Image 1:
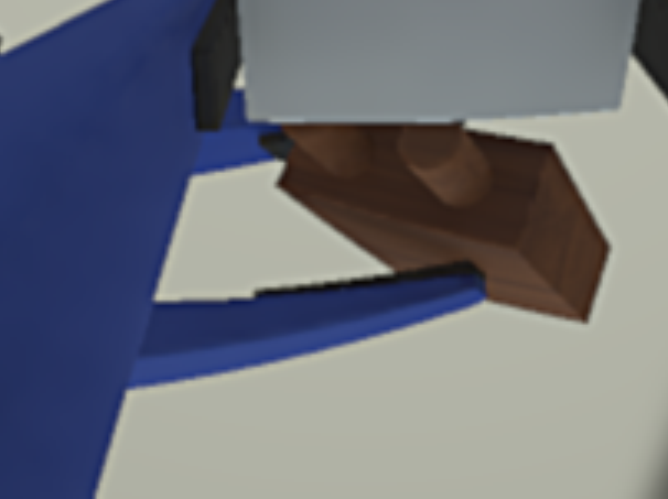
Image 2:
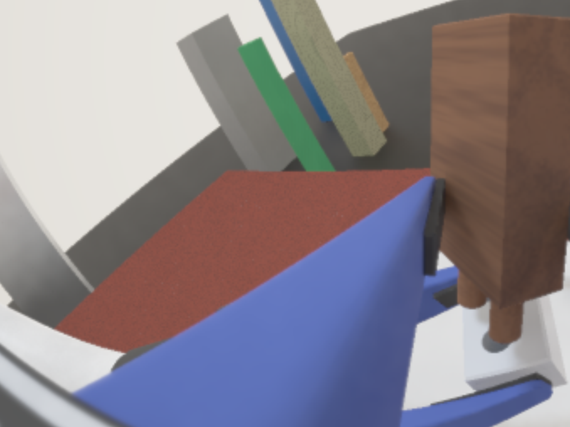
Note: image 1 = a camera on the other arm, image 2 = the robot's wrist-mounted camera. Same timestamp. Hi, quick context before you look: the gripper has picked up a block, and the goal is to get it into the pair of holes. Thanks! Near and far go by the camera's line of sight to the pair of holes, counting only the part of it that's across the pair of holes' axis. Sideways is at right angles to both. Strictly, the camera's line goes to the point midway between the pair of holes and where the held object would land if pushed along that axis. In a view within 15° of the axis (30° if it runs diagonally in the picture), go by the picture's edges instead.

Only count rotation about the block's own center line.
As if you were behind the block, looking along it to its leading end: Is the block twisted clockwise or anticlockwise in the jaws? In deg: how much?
Anticlockwise, 26 degrees
